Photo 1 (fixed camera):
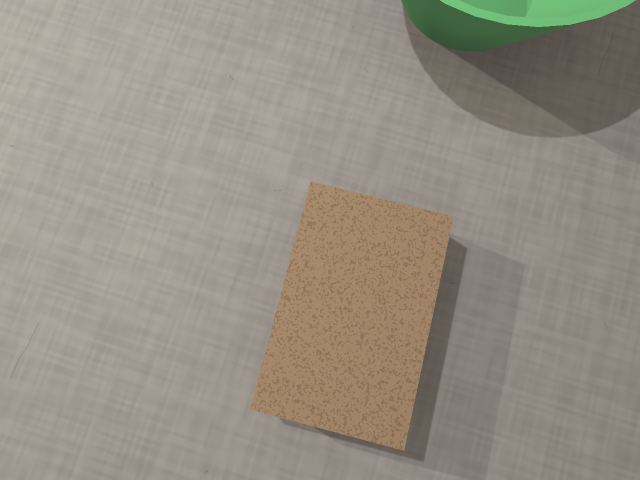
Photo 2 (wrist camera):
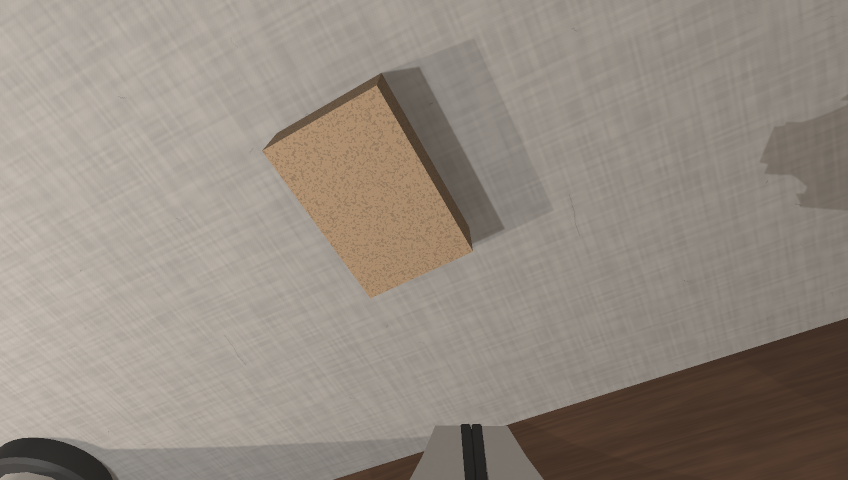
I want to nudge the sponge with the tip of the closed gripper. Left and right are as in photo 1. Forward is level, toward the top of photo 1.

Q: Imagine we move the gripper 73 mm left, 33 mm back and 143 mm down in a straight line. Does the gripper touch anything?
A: No
